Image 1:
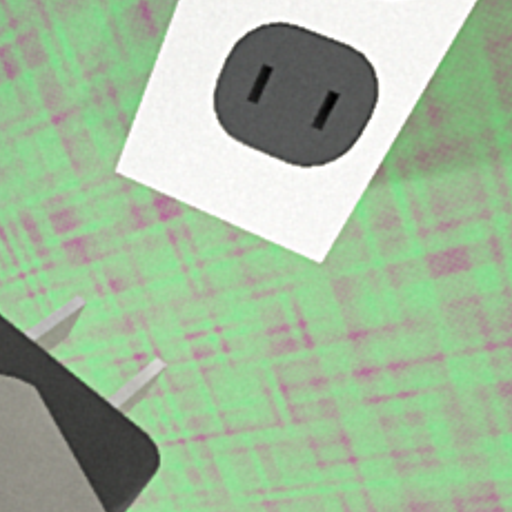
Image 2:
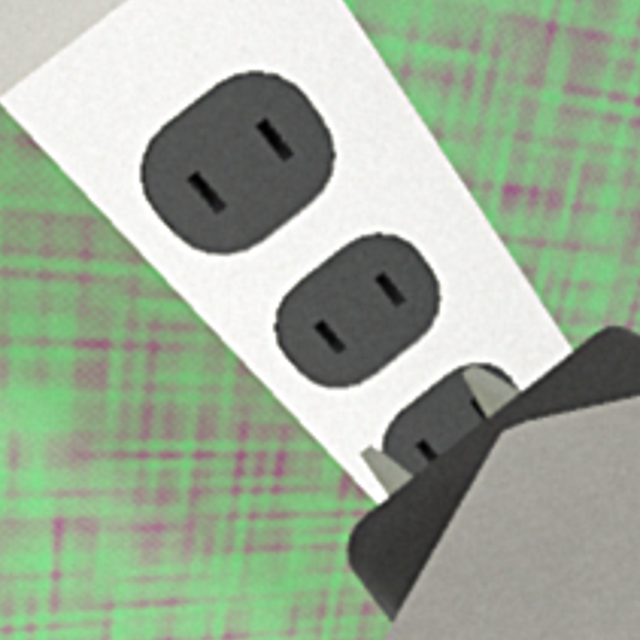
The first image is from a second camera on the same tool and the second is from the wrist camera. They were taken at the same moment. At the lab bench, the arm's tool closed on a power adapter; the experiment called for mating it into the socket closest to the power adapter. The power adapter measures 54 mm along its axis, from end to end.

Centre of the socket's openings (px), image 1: [292, 97]
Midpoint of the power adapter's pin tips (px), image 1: [112, 345]
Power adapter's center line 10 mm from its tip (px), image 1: [68, 380]
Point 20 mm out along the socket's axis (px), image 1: [263, 131]
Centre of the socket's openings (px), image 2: [241, 166]
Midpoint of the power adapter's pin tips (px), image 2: [430, 431]
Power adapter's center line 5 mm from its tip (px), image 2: [454, 448]
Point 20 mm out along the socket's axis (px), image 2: [279, 215]
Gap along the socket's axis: 87.5 mm
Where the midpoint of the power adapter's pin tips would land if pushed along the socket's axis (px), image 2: [209, 141]
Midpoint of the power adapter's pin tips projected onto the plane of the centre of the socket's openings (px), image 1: [283, 128]
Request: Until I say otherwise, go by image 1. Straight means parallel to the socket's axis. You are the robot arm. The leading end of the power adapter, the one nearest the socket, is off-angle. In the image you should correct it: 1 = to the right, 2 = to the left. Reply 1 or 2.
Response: 2
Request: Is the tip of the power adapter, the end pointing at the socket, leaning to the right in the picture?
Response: Yes
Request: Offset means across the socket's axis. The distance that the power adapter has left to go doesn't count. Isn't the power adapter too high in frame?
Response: No
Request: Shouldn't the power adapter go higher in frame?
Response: Yes
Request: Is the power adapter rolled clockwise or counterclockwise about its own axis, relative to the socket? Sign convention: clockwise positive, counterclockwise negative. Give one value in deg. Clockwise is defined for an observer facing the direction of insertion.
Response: +7.2
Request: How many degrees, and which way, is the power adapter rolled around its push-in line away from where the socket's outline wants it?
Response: 7.2° clockwise.
